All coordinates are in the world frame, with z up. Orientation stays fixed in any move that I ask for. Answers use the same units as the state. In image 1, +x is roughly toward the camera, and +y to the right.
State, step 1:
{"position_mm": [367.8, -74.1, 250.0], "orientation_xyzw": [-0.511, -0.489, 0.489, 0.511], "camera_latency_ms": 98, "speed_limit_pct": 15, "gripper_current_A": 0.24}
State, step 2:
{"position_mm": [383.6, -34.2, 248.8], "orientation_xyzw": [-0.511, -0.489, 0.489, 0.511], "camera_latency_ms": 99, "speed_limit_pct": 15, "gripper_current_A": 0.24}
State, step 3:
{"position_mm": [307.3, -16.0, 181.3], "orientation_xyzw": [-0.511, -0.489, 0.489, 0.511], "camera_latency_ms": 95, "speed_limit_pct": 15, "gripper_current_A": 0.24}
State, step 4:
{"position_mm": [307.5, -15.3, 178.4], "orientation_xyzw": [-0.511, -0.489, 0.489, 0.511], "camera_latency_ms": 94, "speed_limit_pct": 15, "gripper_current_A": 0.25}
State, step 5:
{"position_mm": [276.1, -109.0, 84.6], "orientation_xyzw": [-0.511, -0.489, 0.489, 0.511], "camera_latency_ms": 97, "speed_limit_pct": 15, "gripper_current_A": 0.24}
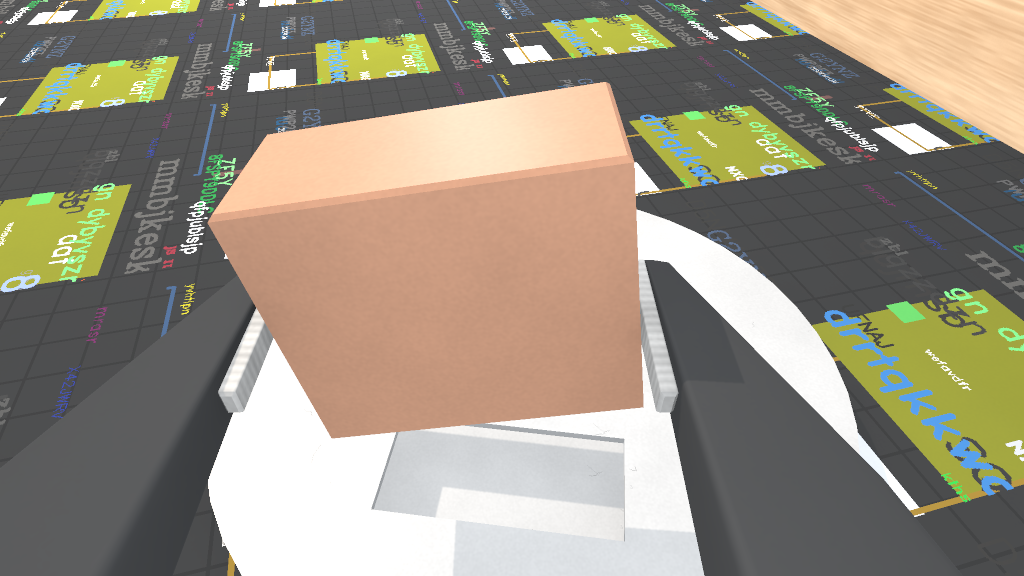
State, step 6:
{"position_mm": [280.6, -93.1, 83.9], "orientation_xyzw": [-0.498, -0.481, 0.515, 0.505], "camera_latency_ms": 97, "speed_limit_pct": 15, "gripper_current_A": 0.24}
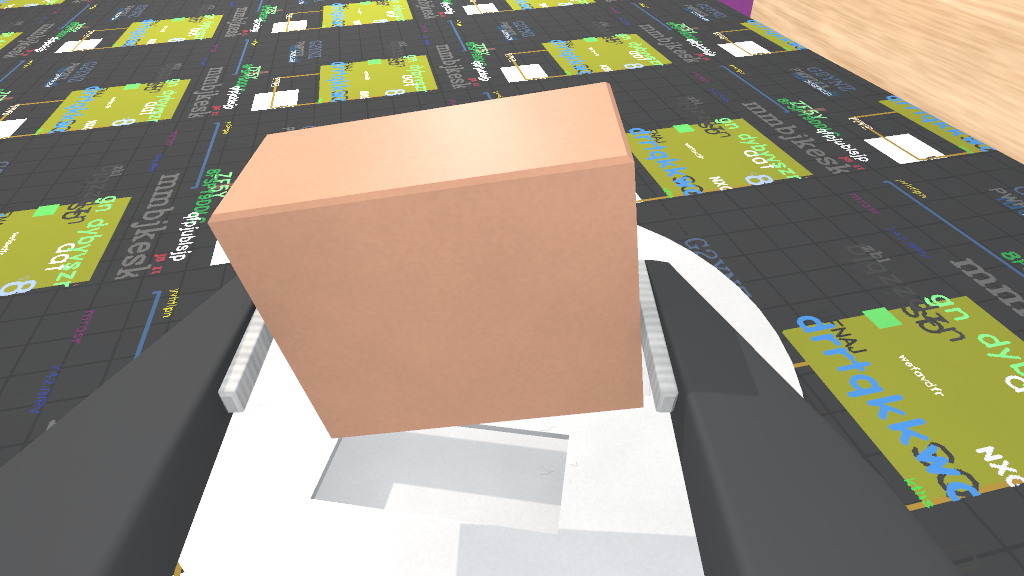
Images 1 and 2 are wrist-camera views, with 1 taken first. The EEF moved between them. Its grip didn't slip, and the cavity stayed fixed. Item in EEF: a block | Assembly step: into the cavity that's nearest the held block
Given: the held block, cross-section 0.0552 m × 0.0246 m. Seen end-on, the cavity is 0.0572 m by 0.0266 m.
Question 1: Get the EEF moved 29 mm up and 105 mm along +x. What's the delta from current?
[105.0, 0.0, 29.0]

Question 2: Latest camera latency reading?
97 ms

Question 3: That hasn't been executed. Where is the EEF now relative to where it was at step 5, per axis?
[4.5, 15.9, -0.7]
